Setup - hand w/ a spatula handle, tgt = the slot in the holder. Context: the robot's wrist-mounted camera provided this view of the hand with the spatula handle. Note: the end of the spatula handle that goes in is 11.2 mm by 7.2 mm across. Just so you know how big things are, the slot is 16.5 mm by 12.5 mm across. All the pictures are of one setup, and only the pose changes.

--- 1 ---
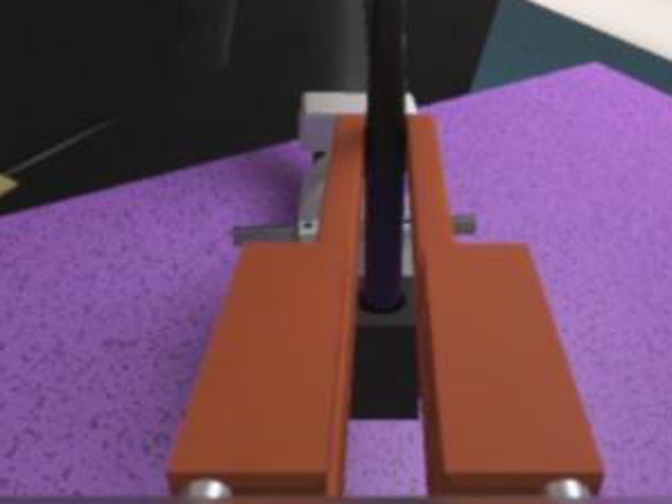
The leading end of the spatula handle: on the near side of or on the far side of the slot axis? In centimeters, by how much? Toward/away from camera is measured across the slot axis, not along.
Near side, 1.22 cm

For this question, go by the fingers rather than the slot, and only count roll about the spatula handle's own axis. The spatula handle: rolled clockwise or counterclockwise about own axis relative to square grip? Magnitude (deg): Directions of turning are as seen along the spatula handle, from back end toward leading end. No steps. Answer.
Counterclockwise, 1°

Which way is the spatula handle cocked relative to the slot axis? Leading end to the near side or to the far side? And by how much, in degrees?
0°
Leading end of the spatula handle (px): x=382, y=303
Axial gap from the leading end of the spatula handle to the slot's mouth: 1.02 cm

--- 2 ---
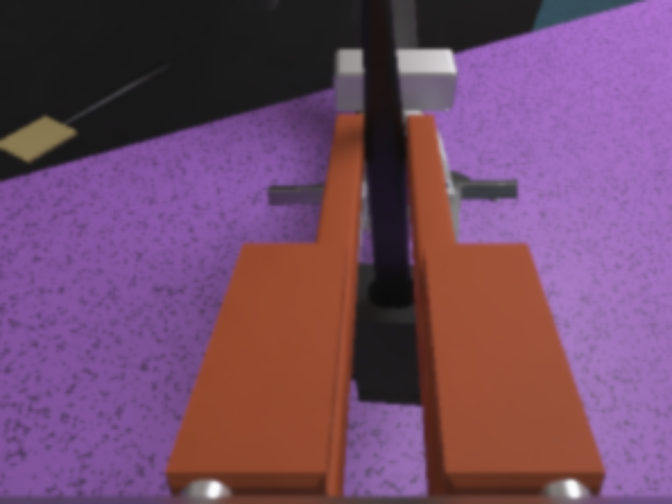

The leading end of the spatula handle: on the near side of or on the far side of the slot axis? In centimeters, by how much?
Far side, 0.03 cm

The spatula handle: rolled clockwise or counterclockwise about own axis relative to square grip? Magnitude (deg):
Clockwise, 6°

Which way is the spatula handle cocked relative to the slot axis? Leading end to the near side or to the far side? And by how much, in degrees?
0°
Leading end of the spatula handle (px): x=393, y=287
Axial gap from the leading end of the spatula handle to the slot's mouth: 0.13 cm

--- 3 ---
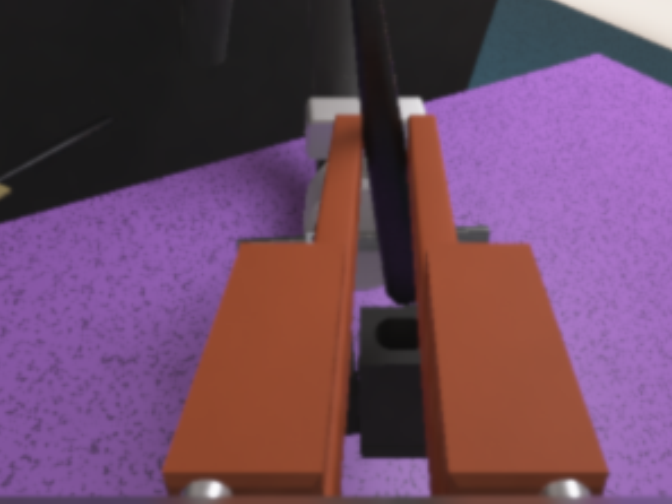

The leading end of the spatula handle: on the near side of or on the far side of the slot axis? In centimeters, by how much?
Far side, 0.31 cm

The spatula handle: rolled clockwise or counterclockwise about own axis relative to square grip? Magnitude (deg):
0°

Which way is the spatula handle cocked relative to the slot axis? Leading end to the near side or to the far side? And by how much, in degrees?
Far side, 1°
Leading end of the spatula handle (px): x=404, y=299
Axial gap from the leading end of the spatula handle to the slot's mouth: 1.05 cm

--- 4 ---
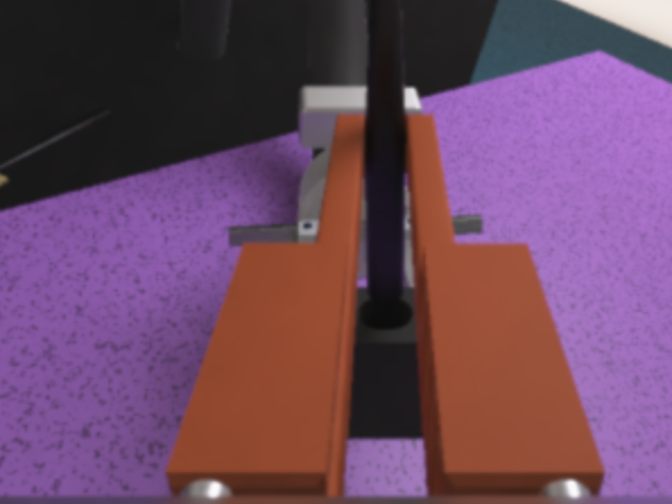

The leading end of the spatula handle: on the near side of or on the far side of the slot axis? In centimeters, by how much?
0.00 cm

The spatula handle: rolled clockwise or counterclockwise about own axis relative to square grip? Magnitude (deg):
0°

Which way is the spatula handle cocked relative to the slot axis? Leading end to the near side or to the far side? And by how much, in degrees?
0°
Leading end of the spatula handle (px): x=385, y=301
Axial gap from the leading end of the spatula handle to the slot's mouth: 0.47 cm

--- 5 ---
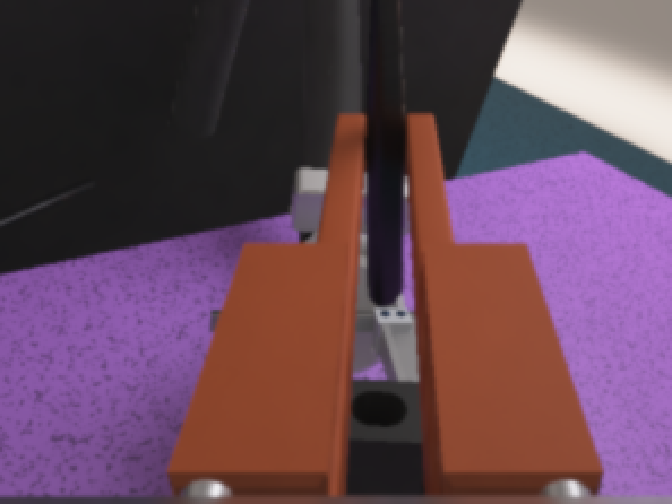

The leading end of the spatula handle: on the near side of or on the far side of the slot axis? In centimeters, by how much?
Far side, 1.24 cm

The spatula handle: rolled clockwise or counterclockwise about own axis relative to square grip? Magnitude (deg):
Counterclockwise, 28°

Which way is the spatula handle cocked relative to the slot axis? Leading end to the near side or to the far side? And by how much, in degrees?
Far side, 9°
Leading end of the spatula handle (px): x=385, y=301
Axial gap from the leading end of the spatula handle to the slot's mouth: 2.72 cm
